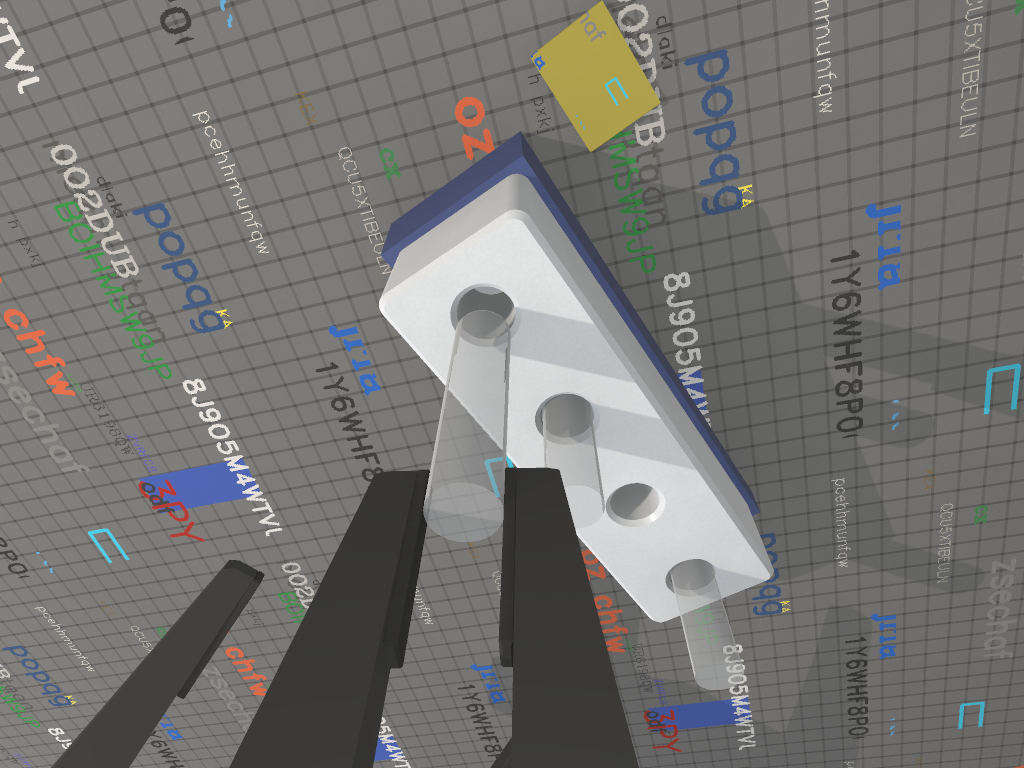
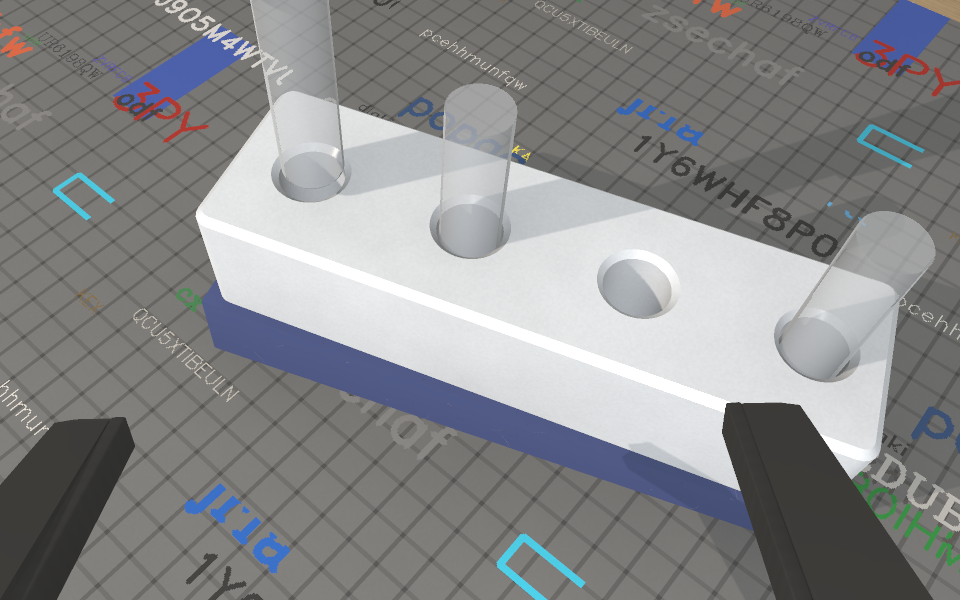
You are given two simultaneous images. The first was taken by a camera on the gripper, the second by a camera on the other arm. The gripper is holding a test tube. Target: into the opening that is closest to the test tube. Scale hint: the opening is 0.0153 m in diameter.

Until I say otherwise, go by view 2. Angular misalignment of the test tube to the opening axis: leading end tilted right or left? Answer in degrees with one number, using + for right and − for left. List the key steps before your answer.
Leading end at [313, 167]
30 mm back along its center line: [298, 65]
If it were straight, that would be at [298, 65]
The difference has a component of 0.0 px right
At about 5.16 px/mm, that's 0.0 / 5.16 = 0.0 mm
Its back end leans asin(0.0 / 30) = 0° that way
Answer: 0
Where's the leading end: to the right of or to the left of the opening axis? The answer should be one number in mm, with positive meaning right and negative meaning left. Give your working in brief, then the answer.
Leading end at [313, 167], opening at [311, 171]
Gap along the axis ≈ 4.3 mm
Pushed straight in, it lands at [315, 180]
Its miss has a component of 2.5 px right
Scale that way ≈ 4.41 px/mm
Offset = 2.5 / 4.41 = 0.6 mm
Answer: 0.6
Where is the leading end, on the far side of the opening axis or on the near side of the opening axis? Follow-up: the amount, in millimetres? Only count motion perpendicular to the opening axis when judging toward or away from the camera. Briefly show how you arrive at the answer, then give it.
View 2: leading end at [313, 167], opening at [311, 171]
View 1: leading end at [483, 332], opening at [485, 316]
Let g be the gap along the axis, d the offset away from view 2's camera, and s the offset to the right in view 2
s ≈ 0.6 mm
In view 2 it looks 0.9 mm out along the axis: 0.66 g + 0.75 d = 0.9
In view 1 it looks 4.3 mm out along the axis: 0.46 g - 0.86 d + 0.24 s = 4.3
Solving: g = 4.3 mm, d = -2.6 mm
Answer: 2.6 mm to the near side
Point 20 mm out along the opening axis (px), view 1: [481, 355]
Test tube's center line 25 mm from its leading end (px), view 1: [477, 386]
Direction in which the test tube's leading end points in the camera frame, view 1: [0.02, -0.54, 0.84]
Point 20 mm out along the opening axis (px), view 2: [302, 108]
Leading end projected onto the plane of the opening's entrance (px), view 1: [484, 325]
